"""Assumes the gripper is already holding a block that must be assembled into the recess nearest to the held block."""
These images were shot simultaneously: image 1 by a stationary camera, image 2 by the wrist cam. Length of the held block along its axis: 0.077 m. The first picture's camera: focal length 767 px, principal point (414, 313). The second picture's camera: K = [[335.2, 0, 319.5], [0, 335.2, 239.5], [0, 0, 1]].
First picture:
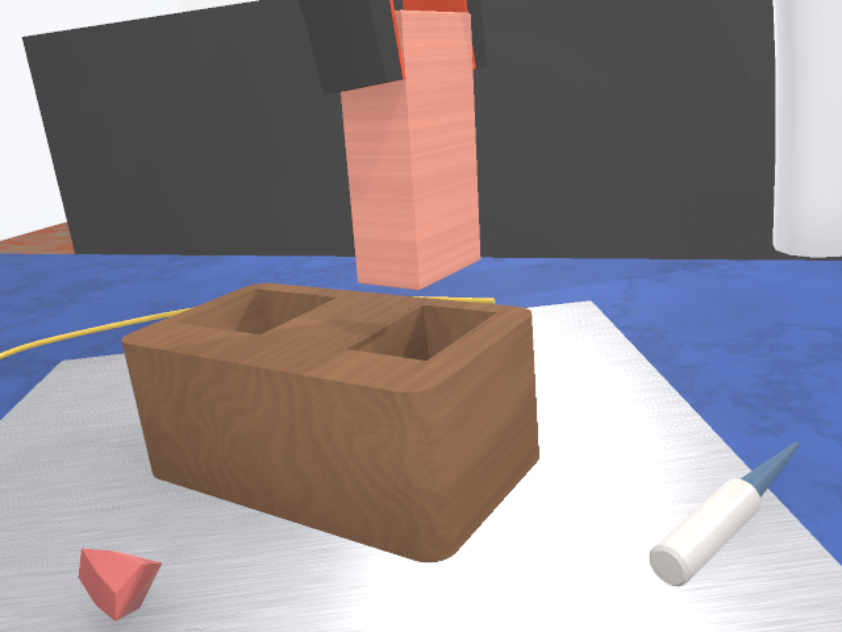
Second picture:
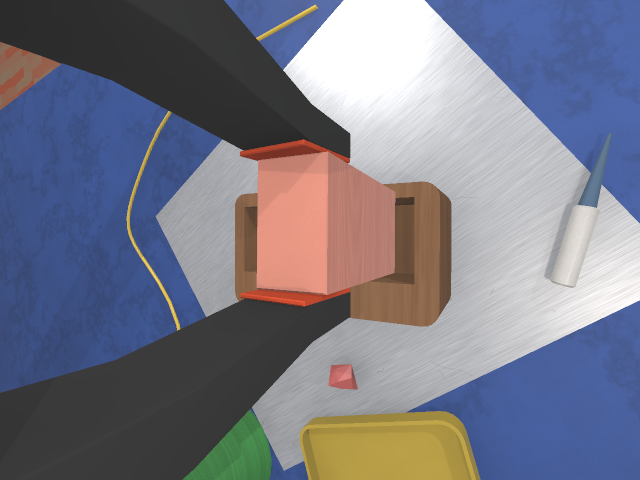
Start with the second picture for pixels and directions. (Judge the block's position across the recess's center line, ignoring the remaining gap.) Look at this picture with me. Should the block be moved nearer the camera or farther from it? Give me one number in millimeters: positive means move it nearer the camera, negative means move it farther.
+2 mm
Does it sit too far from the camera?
Yes.
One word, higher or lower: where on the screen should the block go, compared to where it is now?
lower
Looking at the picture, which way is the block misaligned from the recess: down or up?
Up
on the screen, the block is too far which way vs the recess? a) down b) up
b
